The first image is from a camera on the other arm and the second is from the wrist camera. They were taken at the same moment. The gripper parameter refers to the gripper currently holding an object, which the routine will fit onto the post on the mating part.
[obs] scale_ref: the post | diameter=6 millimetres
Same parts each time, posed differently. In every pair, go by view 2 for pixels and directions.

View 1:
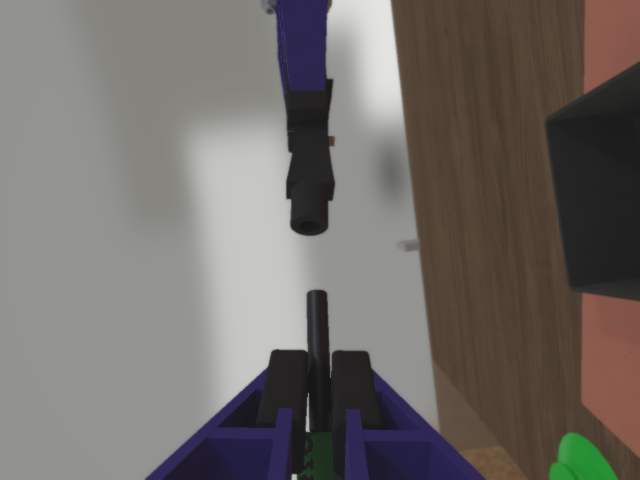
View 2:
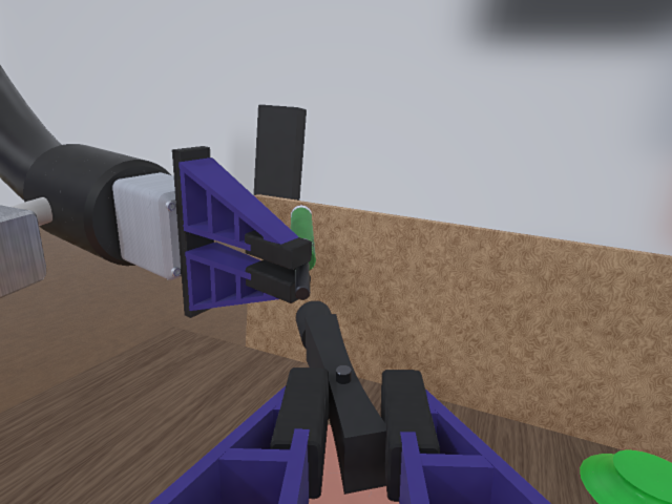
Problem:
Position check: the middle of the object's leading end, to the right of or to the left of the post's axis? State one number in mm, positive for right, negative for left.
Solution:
3.4
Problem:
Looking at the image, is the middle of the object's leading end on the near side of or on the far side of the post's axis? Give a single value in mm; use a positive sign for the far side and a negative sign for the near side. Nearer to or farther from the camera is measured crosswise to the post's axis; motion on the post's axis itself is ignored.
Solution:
-1.5
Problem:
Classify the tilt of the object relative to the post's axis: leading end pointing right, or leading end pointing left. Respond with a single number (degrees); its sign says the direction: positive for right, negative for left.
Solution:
-8.6
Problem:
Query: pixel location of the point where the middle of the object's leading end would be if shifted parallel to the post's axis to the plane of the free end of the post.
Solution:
(311, 289)

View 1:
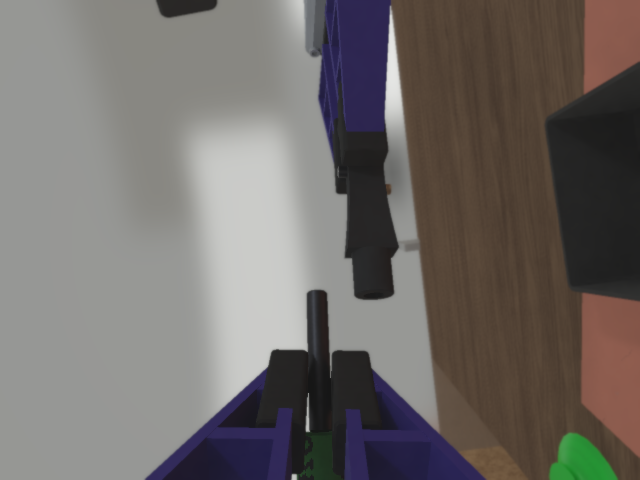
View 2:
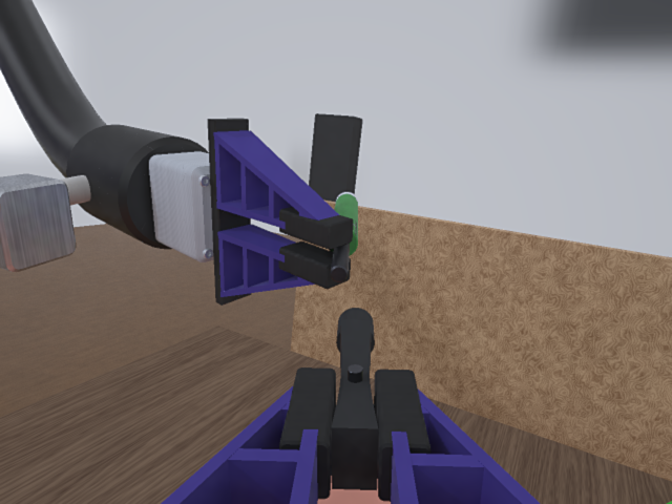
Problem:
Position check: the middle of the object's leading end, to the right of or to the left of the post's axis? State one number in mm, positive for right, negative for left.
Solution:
6.4
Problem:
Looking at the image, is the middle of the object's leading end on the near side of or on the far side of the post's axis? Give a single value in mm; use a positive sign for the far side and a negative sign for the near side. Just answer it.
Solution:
17.2
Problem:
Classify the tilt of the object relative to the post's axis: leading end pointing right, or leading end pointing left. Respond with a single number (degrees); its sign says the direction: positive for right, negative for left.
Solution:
0.0
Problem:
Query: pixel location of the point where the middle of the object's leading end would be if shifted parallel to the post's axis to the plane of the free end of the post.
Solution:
(355, 323)

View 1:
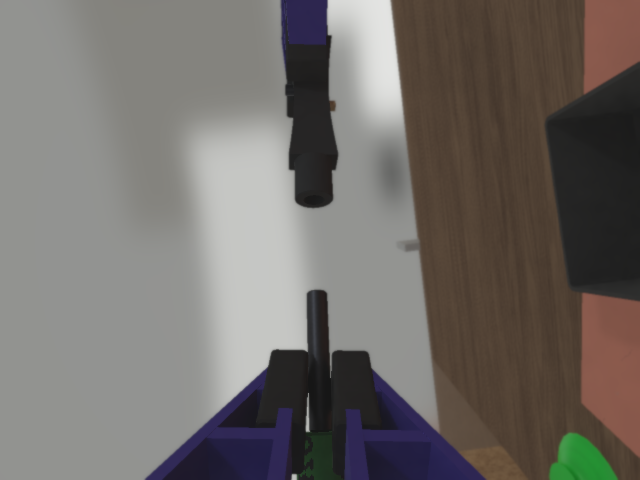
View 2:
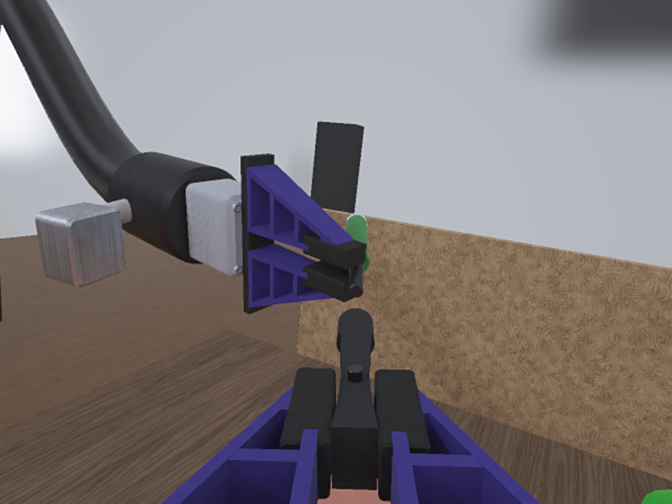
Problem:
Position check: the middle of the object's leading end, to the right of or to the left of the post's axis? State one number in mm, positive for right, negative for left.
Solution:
0.0
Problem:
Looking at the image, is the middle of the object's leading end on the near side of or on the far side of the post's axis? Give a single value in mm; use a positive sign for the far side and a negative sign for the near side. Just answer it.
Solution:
0.0
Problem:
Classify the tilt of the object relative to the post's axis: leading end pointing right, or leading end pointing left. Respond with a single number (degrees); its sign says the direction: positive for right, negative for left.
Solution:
0.0
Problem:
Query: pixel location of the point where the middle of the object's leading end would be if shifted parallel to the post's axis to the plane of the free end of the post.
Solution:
(355, 291)
